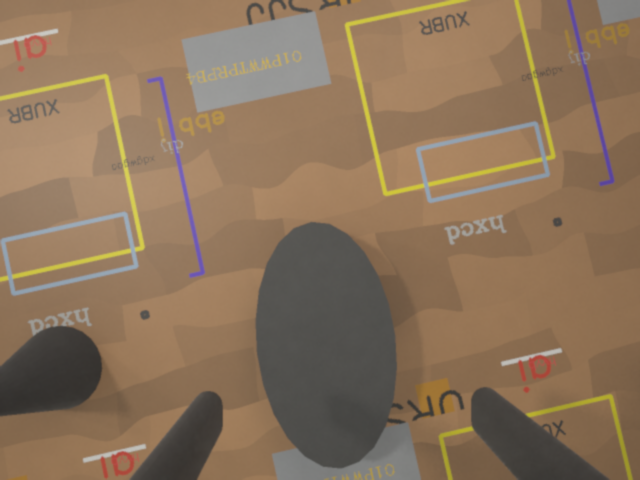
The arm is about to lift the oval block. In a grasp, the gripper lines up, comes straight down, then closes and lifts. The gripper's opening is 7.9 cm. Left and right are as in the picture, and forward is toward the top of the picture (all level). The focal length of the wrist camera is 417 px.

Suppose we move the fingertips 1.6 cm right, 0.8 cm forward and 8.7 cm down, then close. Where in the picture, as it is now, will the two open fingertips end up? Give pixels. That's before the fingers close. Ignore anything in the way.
(289, 335) and (438, 333)

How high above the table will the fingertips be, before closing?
0.7 cm

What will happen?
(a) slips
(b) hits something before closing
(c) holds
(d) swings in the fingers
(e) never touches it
b

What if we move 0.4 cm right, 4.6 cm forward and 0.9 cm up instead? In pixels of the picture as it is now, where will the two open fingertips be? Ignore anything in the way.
(231, 272) and (492, 269)

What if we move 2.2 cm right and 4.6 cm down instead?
(298, 372) and (481, 369)

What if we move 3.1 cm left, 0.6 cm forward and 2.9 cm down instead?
(158, 369) and (362, 366)

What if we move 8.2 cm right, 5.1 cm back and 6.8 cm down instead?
(425, 466) and (588, 463)

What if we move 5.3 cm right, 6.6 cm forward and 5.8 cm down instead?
(366, 221) and (536, 220)
